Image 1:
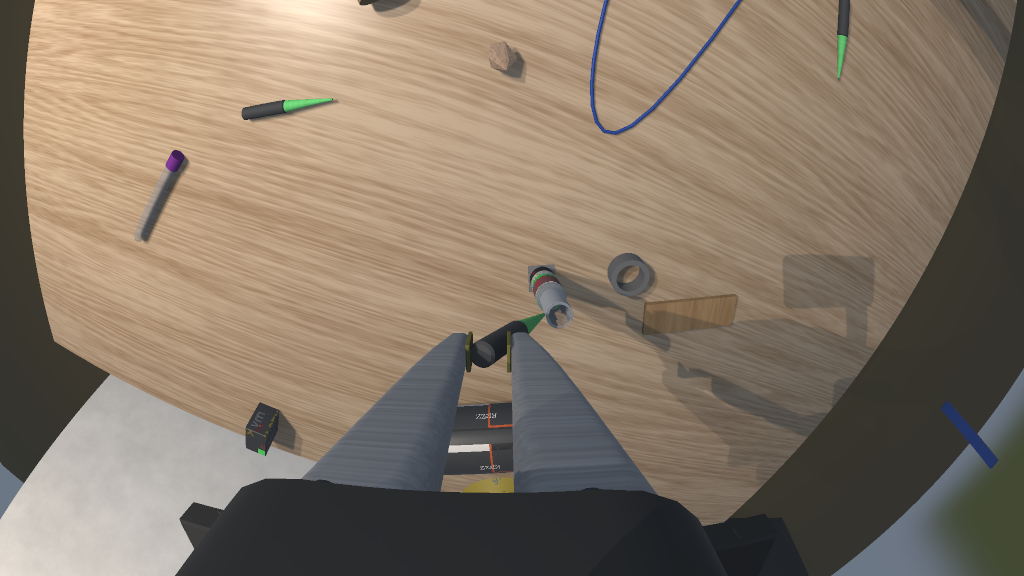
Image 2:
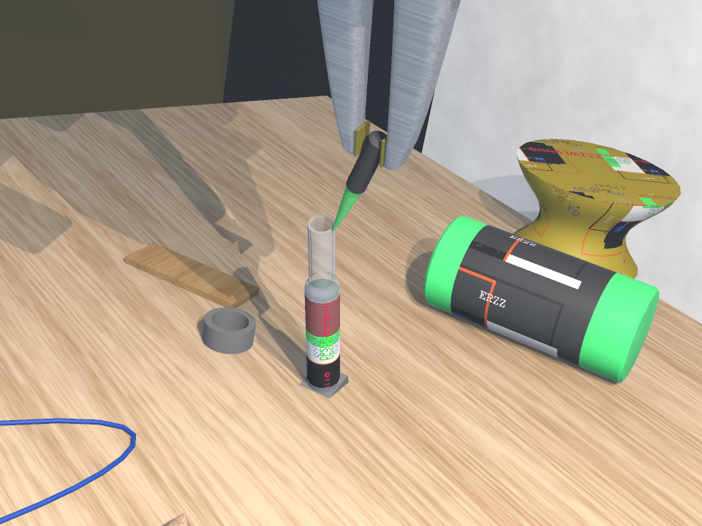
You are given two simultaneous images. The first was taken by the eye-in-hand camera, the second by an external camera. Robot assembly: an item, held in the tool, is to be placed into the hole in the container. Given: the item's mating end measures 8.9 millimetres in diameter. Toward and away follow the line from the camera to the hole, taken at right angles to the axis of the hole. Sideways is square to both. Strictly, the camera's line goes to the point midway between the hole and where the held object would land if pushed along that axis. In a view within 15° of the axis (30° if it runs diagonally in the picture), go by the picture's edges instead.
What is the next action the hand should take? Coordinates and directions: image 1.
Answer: Swing the item's tail end 19° right and 11° farther from the camera, pivoting on its leading end. Shift the item 8 mm right and 4 mm farther from the camera. Then slide it straight in.

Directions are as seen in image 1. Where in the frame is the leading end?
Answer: (543, 314)

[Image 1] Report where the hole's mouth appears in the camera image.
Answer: (559, 315)

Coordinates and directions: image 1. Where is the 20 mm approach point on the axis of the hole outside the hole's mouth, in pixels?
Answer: (564, 325)

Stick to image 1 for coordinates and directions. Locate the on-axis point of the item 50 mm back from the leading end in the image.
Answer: (507, 338)

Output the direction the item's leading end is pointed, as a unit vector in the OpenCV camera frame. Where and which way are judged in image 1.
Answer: [0.36, -0.13, 0.92]

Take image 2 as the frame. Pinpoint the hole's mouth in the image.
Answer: (321, 224)

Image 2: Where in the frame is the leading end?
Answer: (334, 229)

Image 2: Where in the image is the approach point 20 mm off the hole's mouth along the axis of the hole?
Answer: (321, 193)

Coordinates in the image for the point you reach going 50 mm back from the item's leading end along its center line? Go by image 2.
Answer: (363, 171)

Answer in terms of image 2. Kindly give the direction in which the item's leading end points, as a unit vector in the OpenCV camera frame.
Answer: [-0.29, 0.52, 0.80]

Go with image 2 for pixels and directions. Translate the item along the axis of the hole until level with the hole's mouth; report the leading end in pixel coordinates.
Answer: (334, 231)

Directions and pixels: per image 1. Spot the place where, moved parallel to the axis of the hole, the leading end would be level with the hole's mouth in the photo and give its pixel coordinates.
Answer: (543, 313)

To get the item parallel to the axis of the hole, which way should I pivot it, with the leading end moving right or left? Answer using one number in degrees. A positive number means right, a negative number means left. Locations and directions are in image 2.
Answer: 16

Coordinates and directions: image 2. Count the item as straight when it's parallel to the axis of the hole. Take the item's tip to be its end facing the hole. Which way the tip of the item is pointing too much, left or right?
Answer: It points too much to the left.

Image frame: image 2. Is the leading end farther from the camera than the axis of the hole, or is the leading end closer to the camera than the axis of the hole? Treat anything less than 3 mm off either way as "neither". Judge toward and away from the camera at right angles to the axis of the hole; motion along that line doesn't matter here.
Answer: Closer

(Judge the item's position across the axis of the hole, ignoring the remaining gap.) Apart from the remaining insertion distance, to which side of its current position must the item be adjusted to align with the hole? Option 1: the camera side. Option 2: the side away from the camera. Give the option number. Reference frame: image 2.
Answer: 2
